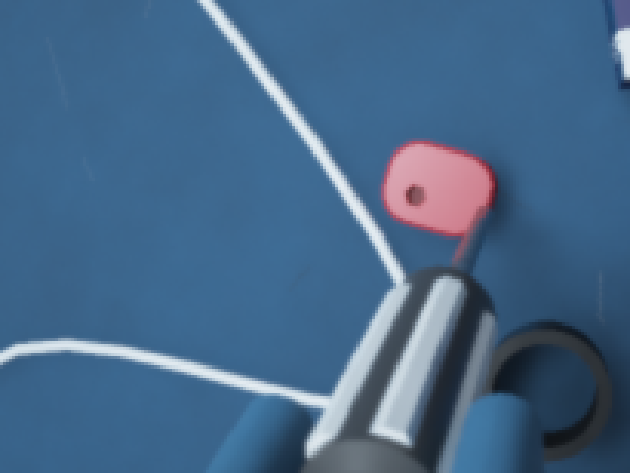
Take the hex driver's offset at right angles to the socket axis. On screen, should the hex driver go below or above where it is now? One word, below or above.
above

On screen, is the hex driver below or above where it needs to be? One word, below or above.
below

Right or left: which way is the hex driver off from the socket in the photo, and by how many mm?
Right, 18.4 mm

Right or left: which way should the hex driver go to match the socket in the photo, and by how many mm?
Left, 18.4 mm

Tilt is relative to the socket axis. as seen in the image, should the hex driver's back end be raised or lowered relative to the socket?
it should be raised.

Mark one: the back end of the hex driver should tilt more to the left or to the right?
right
